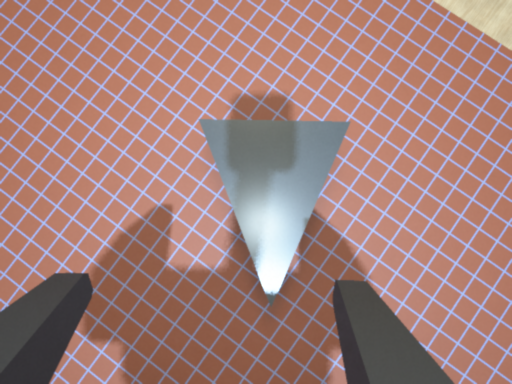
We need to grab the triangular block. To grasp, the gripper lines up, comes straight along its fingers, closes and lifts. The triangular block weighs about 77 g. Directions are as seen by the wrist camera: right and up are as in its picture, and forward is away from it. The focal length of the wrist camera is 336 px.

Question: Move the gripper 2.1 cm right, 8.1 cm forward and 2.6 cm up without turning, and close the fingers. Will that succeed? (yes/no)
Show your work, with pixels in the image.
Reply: Open fingertips: (210, 187) and (337, 190)
Their height above the table: 1.6 cm
Way in: clear.
The fingers overlap it by 1.5 cm from their tips.
Width at the pads: 4.8 cm
Once gripped, the pads press on it about 25° from head-on.
Weight: about 77 g
Center of mass: (272, 183)
The pads can hold that.
Answer: yes
